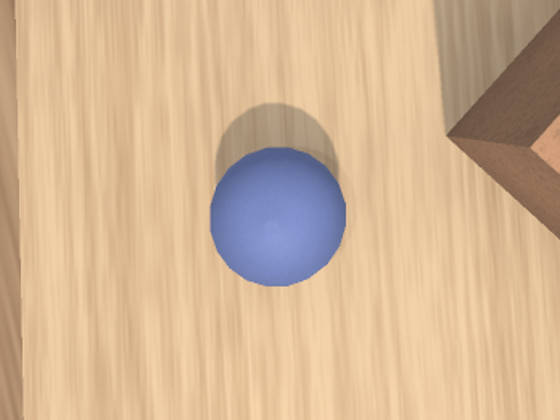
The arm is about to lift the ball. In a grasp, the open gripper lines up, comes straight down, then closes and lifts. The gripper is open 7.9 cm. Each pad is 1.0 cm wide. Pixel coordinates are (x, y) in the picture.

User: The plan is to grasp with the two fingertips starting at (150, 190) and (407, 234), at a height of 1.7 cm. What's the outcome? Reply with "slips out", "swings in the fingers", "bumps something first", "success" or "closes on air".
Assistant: success
